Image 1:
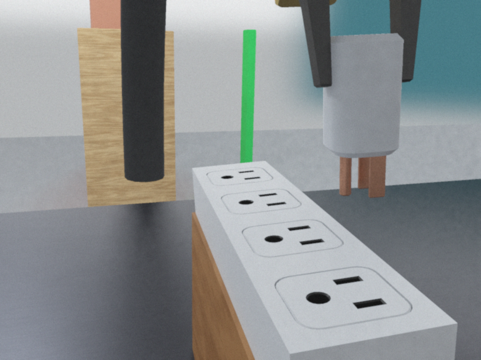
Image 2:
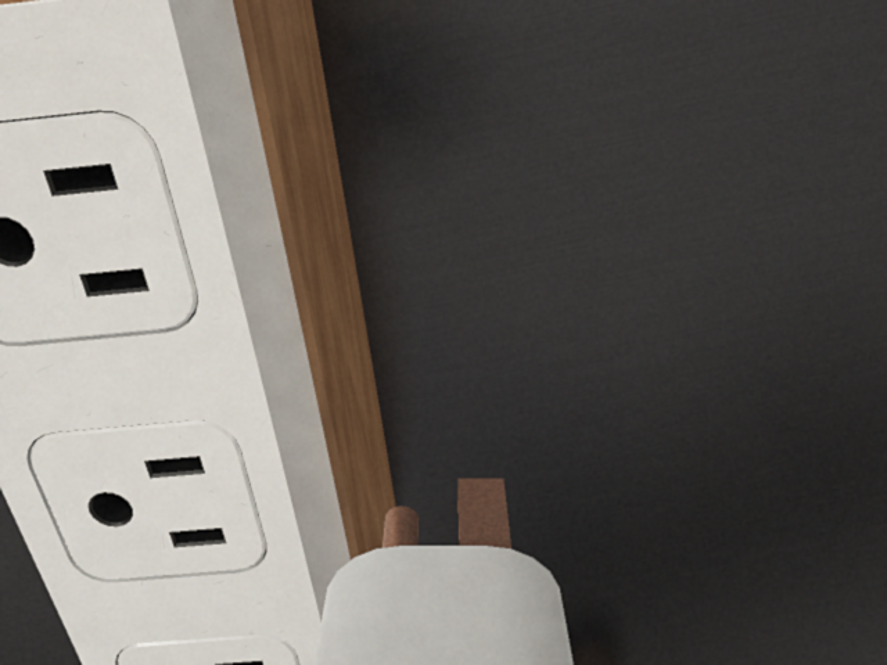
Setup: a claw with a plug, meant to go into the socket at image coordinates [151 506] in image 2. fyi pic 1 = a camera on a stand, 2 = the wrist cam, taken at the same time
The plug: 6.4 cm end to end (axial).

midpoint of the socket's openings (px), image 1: (260,200)
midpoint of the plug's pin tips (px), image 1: (358,193)
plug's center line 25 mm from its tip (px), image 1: (360,134)
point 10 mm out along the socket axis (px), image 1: (259,177)
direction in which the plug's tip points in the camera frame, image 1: [0.05, 0.96, 0.28]
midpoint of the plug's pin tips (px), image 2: (443,516)
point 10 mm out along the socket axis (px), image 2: (124,557)
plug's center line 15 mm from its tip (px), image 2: (443,597)
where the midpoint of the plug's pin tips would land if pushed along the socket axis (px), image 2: (443,516)
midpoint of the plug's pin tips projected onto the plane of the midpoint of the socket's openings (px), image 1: (358,193)

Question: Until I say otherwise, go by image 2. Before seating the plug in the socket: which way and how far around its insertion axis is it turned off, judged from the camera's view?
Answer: clockwise 6°

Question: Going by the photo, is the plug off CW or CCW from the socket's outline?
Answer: It's off 6° CW.
